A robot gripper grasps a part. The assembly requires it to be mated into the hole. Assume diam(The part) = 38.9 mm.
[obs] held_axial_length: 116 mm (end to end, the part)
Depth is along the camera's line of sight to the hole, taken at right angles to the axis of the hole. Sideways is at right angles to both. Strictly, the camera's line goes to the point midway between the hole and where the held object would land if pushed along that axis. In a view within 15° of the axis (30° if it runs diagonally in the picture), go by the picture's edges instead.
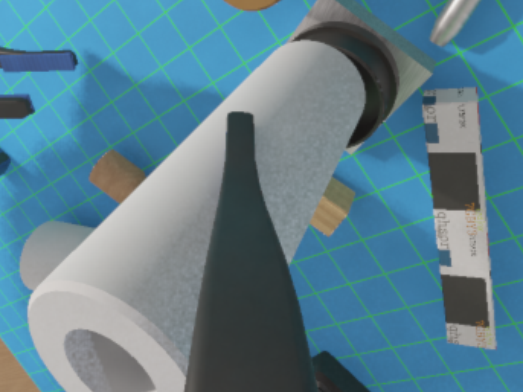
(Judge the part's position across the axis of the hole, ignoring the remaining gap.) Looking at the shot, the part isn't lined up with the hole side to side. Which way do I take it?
Right
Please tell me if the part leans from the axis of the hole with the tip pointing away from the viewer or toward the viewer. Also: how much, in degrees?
Toward, 0.4°
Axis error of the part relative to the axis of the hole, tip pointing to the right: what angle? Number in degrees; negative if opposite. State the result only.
-0.4
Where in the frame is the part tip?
(310, 91)
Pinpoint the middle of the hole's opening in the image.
(323, 99)
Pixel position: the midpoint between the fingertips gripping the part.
(235, 183)
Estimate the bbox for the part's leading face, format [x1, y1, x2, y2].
[260, 40, 365, 138]
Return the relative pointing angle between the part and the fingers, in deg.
24.8°
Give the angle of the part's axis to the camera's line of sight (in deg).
31.2°
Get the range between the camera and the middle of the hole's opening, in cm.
18.3 cm
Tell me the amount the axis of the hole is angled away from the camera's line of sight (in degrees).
30.7°
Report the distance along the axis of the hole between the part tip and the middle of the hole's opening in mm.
0.3 mm
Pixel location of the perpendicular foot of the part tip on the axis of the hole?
(323, 99)
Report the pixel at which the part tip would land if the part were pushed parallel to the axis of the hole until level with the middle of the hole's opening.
(310, 91)
